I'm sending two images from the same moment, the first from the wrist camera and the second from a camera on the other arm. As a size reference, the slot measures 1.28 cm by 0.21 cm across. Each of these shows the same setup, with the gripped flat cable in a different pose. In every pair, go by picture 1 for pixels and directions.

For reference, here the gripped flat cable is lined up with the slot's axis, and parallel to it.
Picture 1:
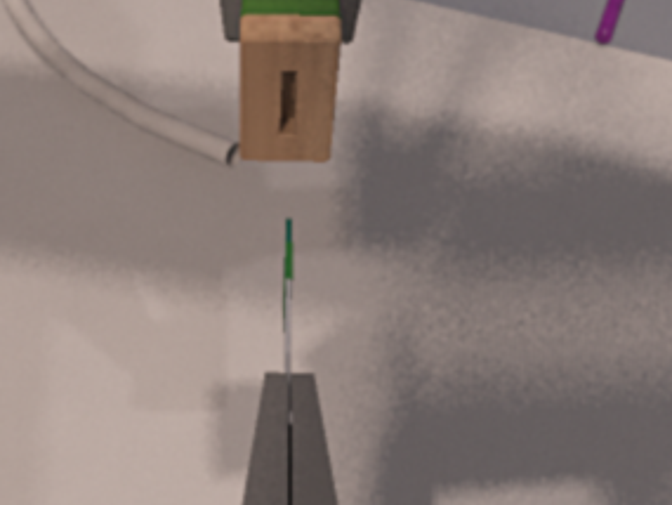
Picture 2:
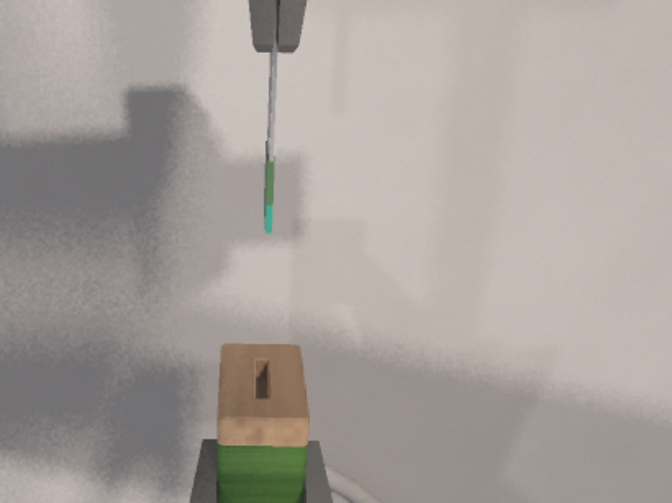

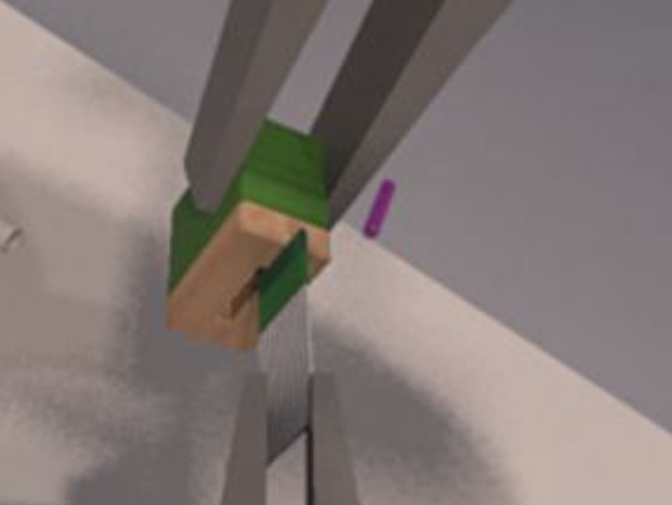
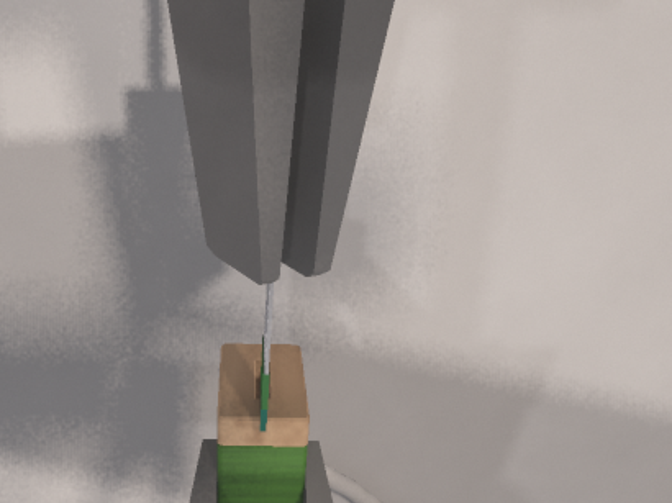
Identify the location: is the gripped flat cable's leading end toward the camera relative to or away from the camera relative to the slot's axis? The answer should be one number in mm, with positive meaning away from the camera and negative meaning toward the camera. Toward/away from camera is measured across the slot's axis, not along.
-9
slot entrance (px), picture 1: (245,295)

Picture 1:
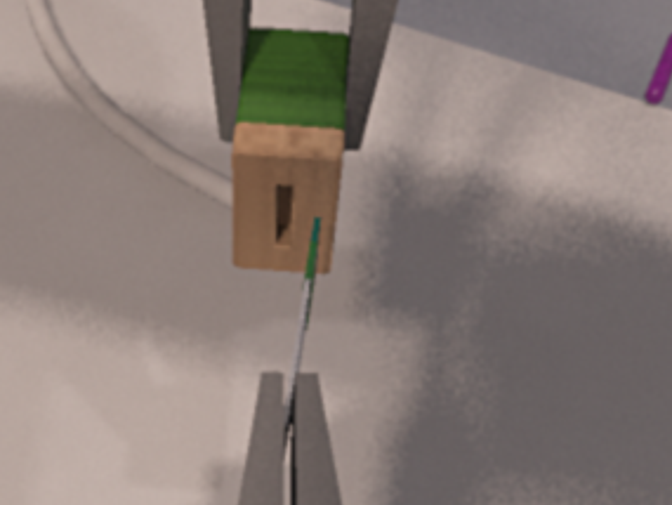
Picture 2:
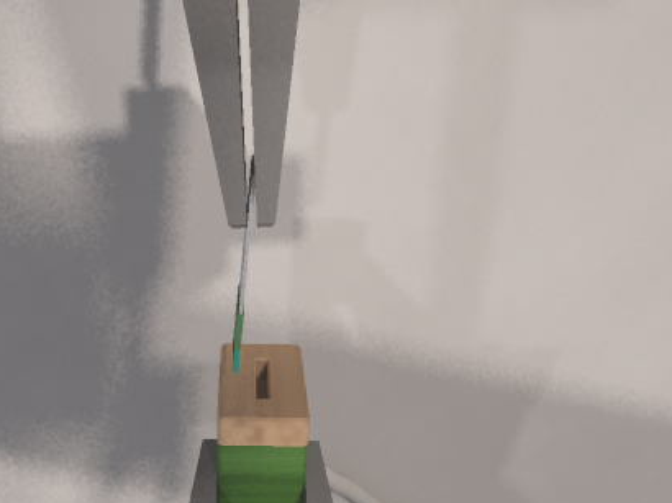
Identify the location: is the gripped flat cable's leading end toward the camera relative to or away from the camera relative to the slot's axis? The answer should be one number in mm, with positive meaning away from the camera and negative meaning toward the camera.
0
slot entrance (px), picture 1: (284,217)

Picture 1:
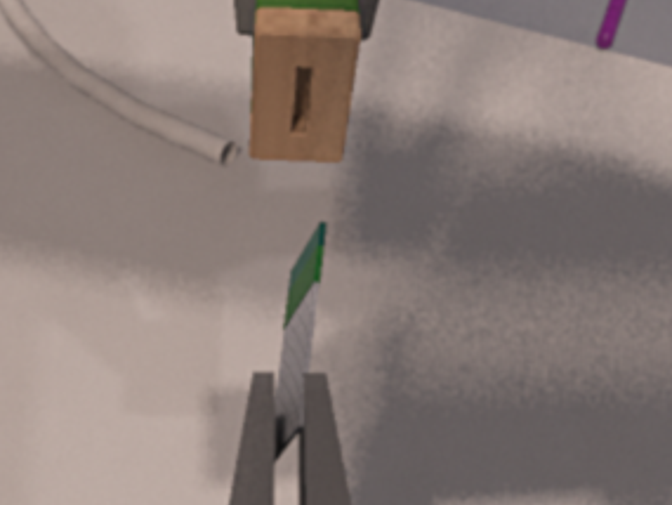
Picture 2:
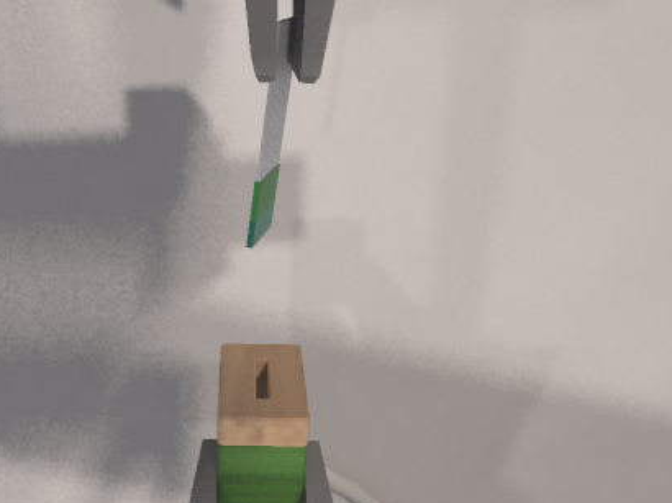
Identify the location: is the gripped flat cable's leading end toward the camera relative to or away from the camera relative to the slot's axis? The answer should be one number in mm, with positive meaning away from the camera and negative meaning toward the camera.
5
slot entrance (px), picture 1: (301,102)

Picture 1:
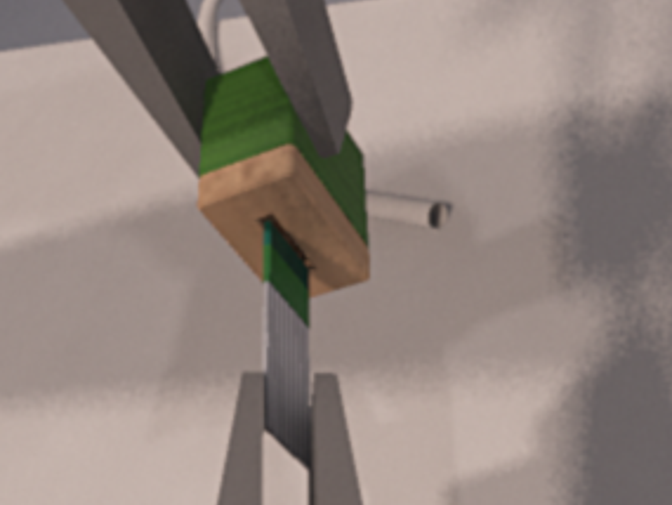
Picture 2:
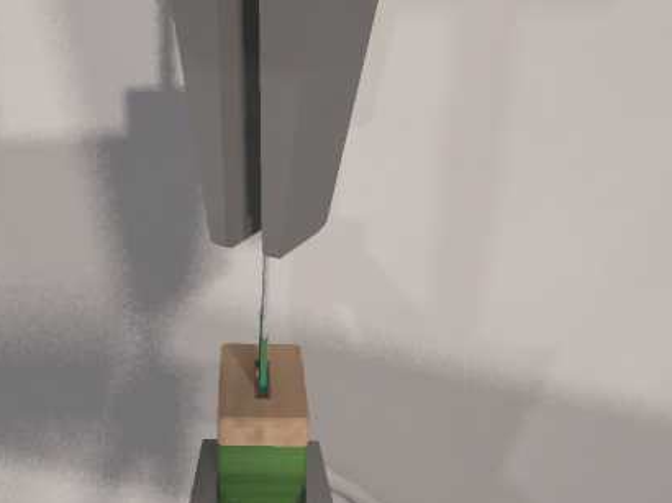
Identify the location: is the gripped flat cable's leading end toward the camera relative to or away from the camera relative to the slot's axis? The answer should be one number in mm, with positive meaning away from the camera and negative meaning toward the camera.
0
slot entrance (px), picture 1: (287,245)
